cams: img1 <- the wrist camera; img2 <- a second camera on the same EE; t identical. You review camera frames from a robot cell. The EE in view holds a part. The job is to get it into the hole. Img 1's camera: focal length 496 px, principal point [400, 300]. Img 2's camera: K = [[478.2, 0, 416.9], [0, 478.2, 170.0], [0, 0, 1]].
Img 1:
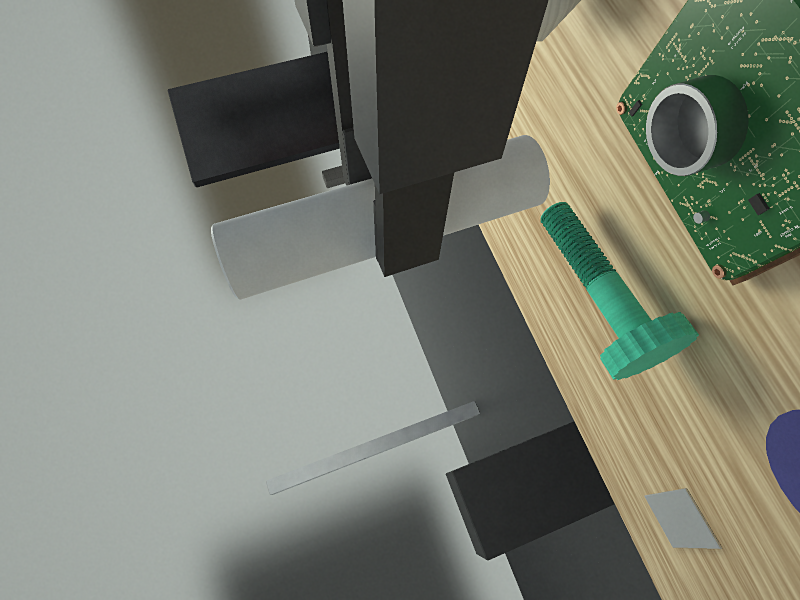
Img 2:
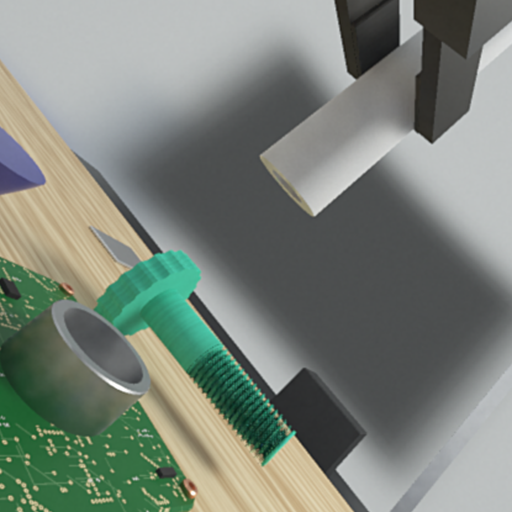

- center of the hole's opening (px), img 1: [677, 131]
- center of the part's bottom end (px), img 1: [530, 170]
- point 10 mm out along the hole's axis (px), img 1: [656, 138]
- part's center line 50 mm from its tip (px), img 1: [401, 209]
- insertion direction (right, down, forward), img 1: [0.93, -0.31, 0.17]
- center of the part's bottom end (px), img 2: [287, 186]
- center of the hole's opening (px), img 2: [105, 345]
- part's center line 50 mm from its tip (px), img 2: [398, 94]
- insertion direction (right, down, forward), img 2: [-0.70, 0.64, -0.32]
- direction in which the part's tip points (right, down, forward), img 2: [-0.70, 0.64, -0.32]
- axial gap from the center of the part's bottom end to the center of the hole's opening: 66.2 mm
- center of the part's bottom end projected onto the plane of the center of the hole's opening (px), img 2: [97, 343]
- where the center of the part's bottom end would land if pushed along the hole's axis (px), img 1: [682, 124]

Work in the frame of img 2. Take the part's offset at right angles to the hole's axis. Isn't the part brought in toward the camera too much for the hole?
Yes

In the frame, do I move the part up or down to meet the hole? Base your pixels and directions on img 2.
down

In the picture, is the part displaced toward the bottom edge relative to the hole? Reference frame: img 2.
No

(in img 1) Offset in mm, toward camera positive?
3.1 mm

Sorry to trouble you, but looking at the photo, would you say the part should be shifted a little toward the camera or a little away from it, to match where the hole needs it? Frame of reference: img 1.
away
